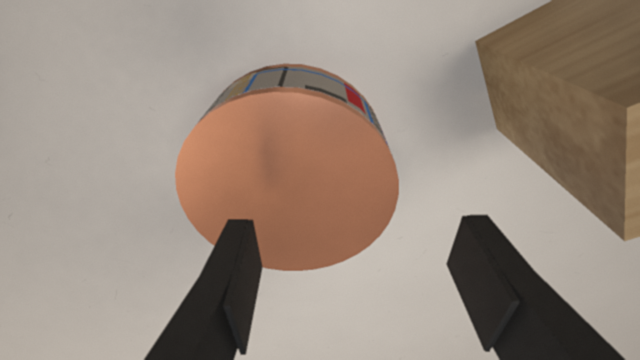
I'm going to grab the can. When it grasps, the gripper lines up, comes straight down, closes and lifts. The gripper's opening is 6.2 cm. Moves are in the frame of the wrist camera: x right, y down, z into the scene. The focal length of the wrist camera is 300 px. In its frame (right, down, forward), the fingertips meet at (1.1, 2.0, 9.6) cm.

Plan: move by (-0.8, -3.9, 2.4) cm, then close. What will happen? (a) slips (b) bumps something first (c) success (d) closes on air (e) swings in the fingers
b
